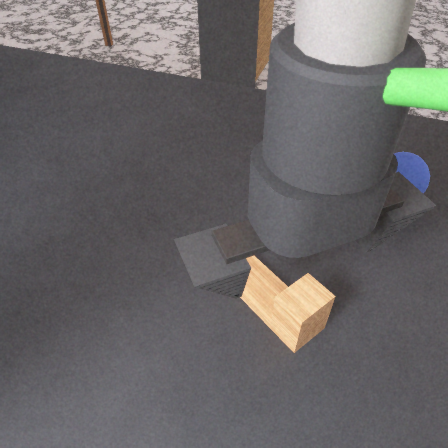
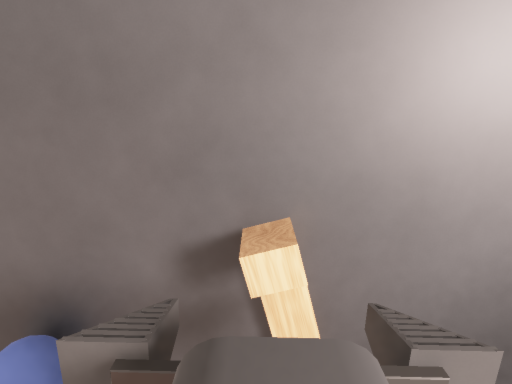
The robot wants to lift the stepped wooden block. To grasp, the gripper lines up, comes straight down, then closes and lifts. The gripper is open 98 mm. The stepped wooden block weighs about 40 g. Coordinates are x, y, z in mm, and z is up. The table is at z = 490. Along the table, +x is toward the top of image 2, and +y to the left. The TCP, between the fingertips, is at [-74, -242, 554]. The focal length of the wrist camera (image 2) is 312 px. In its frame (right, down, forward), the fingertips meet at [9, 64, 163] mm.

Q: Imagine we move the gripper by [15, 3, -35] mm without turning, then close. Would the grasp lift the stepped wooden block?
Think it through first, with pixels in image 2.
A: Open fingertips: [186, 255] and [344, 259]
Their height above the table: 29 mm
Way in: clear.
The fingers overlap it by 16 mm from their tips.
Width at the pads: 40 mm
Once gripped, the pads press on it head-on.
Weight: about 40 g
Center of mass: [279, 277], 23 mm horizontally from the middle of where it's gripped
The pads can hold that.
Answer: Yes.

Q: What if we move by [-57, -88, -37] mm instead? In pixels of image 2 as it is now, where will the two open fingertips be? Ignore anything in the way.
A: [326, 351] and [470, 354]

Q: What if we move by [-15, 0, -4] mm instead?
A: [182, 330] and [361, 334]

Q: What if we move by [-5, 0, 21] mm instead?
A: [169, 349] and [381, 354]

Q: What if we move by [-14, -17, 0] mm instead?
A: [212, 334] and [395, 338]

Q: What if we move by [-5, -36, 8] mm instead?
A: [247, 330] and [442, 335]
